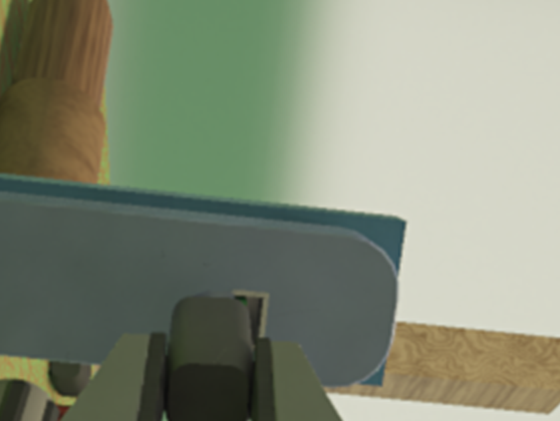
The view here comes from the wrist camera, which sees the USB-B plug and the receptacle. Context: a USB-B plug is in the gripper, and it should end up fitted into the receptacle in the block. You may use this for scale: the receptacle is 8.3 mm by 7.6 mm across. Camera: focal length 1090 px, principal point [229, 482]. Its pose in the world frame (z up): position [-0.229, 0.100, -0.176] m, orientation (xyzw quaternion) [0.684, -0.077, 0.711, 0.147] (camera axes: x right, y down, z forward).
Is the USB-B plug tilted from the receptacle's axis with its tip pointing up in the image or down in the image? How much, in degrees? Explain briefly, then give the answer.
Tip at [210, 314]
30 mm back along its center line: [208, 372]
If it were straight, that would be at [211, 351]
The difference has a component of 20.9 px down in the image
At about 7.21 px/mm, that's 20.9 / 7.21 = 2.9 mm
Its rear end leans asin(2.9 / 30) = 6° that way, so its tip points up in the image
So: 6° up
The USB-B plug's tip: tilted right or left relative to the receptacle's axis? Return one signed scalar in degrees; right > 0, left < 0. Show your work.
Tip at [210, 314]
30 mm back along its center line: [208, 372]
If it were straight, that would be at [211, 351]
The difference has a component of 2.9 px left
At about 7.31 px/mm, that's 2.9 / 7.31 = 0.4 mm
Its rear end leans asin(0.4 / 30) = 1° that way, so its tip points right
So: 1
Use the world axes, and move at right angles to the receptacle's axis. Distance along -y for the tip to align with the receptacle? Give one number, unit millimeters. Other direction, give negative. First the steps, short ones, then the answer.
Move right ≈ 4.8 mm, along [0.00, 0.10, 0.99]
Move down in the image ≈ 2.1 mm, along [0.00, -0.99, 0.10]
y: 4.8 × 0.1 + 2.1 × -0.99 = -1.6 mm
So: 1.6
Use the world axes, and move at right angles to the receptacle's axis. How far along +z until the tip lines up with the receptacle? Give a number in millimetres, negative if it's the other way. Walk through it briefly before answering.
Move right ≈ 4.8 mm, along [0.00, 0.10, 0.99]
Move down in the image ≈ 2.1 mm, along [0.00, -0.99, 0.10]
z: 4.8 × 0.99 + 2.1 × 0.1 = 5.0 mm
So: 5.0
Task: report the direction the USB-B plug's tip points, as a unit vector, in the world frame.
[1.00, 0.10, 0.00]
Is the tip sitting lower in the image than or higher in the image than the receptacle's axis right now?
Higher
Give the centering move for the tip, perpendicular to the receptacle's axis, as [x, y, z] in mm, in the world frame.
[0.0, -1.6, 5.0]
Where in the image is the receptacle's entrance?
[238, 319]
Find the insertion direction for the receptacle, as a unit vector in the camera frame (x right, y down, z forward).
[-0.02, -0.31, 0.95]
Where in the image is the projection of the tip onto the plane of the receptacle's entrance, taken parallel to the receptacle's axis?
[210, 307]
